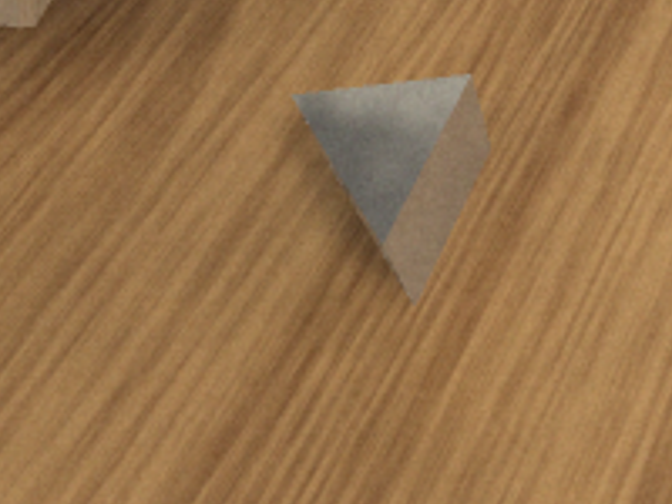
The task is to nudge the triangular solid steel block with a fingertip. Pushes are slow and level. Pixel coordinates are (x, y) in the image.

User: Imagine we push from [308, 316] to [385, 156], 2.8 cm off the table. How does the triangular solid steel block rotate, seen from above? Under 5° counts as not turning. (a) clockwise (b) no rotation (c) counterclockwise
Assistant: c
